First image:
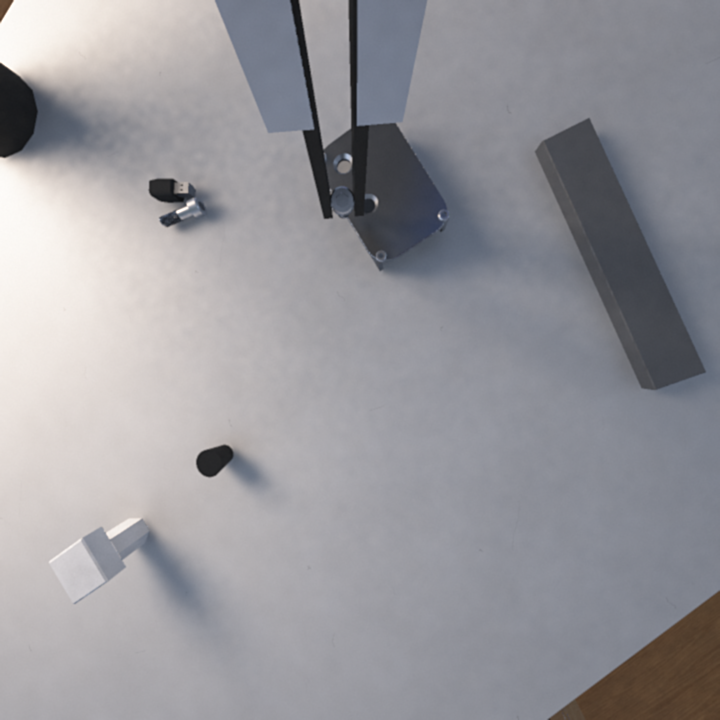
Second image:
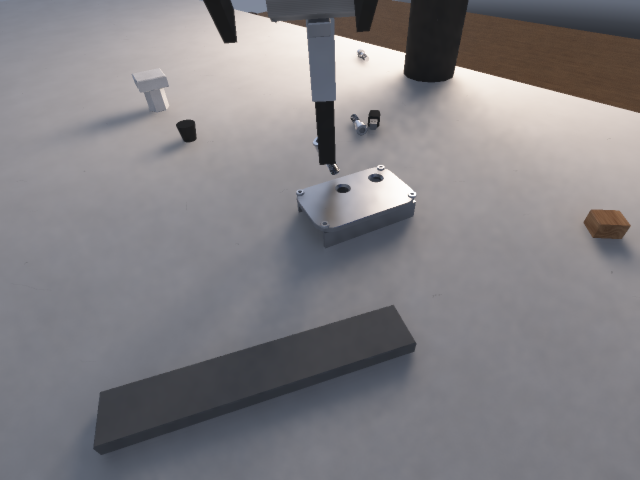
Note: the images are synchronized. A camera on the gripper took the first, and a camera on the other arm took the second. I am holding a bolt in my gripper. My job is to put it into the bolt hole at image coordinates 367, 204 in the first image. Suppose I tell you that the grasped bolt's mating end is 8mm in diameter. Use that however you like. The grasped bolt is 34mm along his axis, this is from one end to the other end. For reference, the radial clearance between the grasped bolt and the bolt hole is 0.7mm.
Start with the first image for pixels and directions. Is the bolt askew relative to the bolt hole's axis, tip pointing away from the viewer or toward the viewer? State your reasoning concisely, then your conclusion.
Tip at (343, 211)
30 mm back along its center line: (342, 201)
If it were straight, that would be at (331, 180)
The difference has a component of 21.0 px toward the viewer
At about 1.92 px/mm, that's 21.0 / 1.92 = 10.9 mm
Its rear end leans asin(10.9 / 30) = 21° that way, so its tip points away from the viewer
Final answer: Away
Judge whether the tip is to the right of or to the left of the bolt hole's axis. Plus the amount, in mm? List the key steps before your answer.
Tip at (343, 211), bolt hole at (367, 204)
Gap along the axis ≈ 6.0 mm
Pushed straight in, it lands at (345, 216)
Its miss has a component of 25.3 px to the left
Scale that way ≈ 1.57 px/mm
Offset = 25.3 / 1.57 = 16.1 mm
Final answer: 16.1 mm left
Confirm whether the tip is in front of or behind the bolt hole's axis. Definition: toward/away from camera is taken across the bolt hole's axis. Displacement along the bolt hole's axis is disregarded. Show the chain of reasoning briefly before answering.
The first image: tip at (343, 211), bolt hole at (367, 204)
The second image: tip at (335, 171), bolt hole at (342, 188)
Let g be the gap along the axis, d the offset away from the first image's camera, and s the offset to the right in the first image
s ≈ -16.2 mm
In the first image it looks -0.6 mm out along the axis: 0.5 g + 0.87 d + 0.07 s = -0.6
In the second image it looks 13.6 mm out along the axis: 0.82 g + 0.13 d - 0.56 s = 13.6
Solving: g = 6.0 mm, d = -2.8 mm
Final answer: In front
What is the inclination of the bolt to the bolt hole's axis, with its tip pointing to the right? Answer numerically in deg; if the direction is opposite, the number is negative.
-4
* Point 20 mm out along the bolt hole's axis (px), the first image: (364, 184)
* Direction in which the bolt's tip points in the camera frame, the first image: [-0.04, -0.36, 0.93]
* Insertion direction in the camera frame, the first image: [0.13, -0.03, 0.99]
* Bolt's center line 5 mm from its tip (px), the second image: (333, 167)
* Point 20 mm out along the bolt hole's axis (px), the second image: (342, 166)
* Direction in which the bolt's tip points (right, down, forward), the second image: [0.38, 0.58, 0.72]
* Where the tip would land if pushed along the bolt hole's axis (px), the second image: (335, 178)
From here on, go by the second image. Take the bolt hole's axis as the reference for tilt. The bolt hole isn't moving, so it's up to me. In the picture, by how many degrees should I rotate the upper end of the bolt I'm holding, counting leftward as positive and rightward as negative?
-20°
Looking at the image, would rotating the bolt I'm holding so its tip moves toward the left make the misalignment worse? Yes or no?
No
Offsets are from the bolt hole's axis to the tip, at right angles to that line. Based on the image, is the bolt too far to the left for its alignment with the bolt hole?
Yes
